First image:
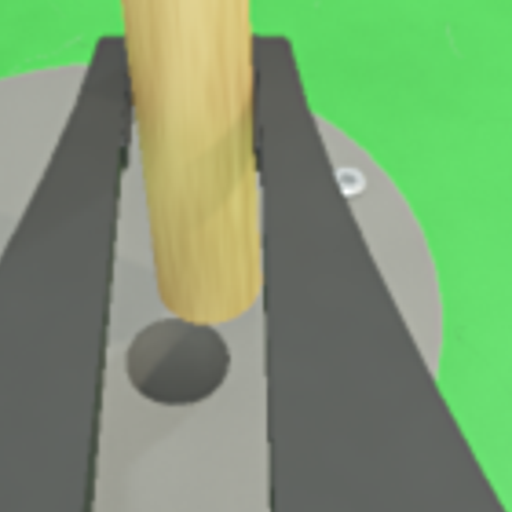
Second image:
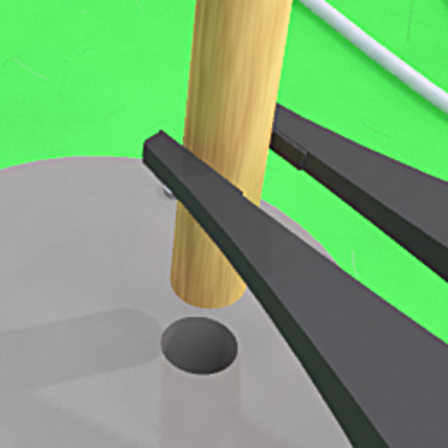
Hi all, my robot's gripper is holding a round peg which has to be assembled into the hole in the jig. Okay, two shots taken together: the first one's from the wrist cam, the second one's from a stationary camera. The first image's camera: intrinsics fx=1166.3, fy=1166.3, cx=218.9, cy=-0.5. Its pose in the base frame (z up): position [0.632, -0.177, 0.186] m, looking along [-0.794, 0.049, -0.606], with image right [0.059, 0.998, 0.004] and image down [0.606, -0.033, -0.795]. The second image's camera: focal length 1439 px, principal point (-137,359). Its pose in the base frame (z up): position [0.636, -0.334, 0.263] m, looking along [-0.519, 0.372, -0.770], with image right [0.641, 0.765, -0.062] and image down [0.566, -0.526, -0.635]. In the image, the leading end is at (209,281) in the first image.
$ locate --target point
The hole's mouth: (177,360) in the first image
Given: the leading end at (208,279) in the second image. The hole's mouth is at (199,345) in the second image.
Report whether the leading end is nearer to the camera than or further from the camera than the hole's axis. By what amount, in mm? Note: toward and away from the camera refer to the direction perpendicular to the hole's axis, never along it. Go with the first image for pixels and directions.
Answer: further, 4.0 mm

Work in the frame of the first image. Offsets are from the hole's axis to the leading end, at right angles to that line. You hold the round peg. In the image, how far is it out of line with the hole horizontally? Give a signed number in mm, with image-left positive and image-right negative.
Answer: -4.7 mm
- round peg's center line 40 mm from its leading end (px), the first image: (190,64)
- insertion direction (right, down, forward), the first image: [0.00, 0.80, 0.61]
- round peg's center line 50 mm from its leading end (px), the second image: (232,83)
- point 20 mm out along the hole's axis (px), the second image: (211,276)
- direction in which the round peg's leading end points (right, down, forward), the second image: [0.11, 0.61, 0.79]
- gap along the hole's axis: 12.5 mm
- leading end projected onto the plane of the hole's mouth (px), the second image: (200,322)
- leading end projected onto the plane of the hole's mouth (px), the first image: (209,336)

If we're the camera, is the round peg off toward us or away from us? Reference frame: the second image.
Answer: away from us

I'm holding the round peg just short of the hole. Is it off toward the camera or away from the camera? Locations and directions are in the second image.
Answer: It's off away from the camera.

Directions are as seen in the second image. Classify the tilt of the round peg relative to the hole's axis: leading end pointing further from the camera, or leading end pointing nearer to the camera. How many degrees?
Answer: further, 2.4°

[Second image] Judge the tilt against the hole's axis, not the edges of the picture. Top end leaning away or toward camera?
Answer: toward
